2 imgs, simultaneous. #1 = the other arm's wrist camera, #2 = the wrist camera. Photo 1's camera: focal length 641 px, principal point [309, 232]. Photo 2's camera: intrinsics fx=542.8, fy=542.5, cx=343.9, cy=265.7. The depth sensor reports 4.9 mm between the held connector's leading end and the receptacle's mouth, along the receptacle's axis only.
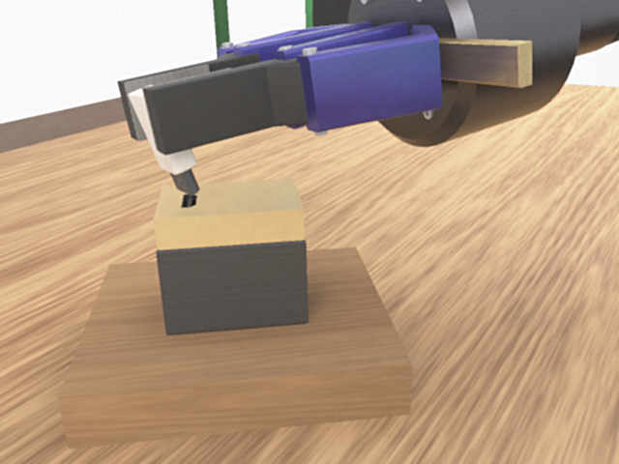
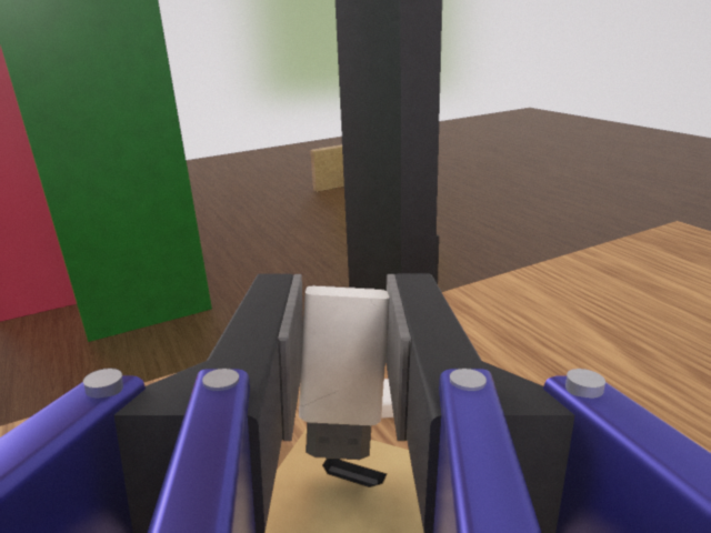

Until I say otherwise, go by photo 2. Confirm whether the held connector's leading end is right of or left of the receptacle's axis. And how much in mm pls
left, 3.1 mm
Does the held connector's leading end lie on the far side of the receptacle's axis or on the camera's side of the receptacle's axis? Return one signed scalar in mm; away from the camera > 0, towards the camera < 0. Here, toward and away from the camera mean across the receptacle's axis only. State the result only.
+0.8
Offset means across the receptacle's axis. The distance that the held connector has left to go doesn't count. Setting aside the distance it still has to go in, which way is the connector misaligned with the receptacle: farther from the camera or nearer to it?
Farther
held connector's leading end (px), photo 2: [337, 454]
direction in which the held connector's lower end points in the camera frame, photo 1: [0.31, 0.86, 0.41]
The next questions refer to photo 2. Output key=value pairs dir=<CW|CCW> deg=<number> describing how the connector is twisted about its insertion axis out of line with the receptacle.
dir=CCW deg=24
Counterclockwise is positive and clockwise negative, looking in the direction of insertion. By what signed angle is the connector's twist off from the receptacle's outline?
+24°
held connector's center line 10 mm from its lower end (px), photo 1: [178, 163]
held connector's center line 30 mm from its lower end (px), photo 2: [345, 321]
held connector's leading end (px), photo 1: [189, 190]
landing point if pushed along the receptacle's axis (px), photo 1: [190, 203]
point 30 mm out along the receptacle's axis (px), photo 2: [346, 359]
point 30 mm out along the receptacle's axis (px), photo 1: [181, 115]
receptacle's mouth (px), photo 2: [352, 472]
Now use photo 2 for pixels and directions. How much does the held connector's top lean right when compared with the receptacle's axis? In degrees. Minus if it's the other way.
+7
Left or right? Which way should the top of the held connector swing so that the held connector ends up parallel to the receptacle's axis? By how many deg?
left, 7°
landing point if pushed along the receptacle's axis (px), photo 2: [338, 470]
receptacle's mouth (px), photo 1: [189, 200]
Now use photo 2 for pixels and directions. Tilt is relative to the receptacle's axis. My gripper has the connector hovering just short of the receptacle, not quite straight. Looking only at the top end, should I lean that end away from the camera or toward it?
Toward the camera.
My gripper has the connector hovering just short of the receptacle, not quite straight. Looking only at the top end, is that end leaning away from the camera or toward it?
Away from the camera.
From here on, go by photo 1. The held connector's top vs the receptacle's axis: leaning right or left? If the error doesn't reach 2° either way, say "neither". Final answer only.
left
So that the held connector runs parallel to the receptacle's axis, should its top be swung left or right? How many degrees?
right, 17°
